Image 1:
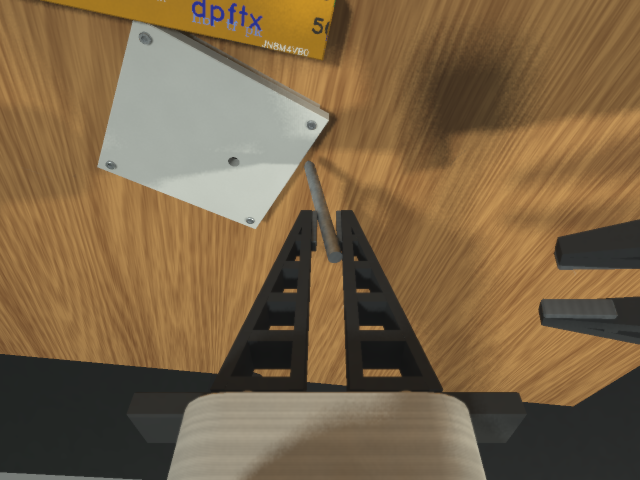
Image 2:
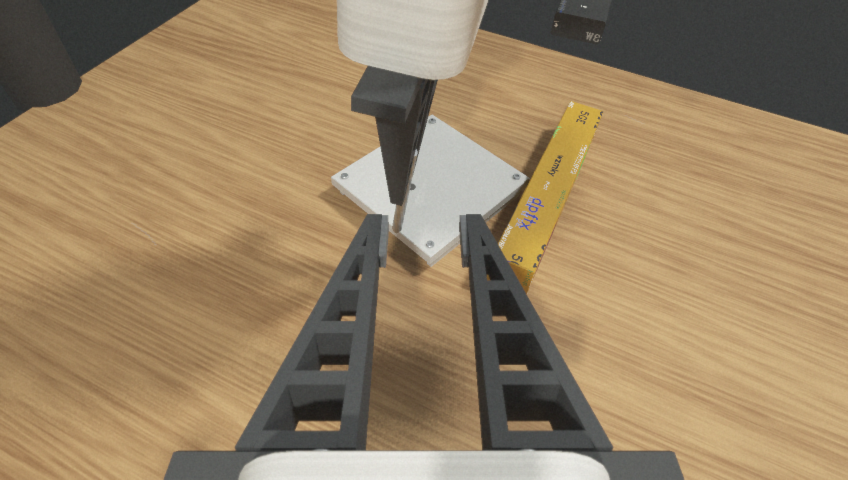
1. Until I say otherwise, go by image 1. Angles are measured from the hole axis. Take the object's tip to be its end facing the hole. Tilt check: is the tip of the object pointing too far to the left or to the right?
left
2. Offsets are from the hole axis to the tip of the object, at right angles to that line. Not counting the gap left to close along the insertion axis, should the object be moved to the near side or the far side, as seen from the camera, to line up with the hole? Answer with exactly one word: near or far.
far
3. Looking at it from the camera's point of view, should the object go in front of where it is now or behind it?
behind
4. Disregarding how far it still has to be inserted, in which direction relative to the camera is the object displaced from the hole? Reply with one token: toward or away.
toward
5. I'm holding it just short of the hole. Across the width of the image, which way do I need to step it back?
To the left.
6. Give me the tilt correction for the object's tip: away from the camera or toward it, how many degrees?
Toward the camera, 10°
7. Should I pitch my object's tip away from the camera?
No.
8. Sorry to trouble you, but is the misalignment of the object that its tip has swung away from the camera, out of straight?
Yes
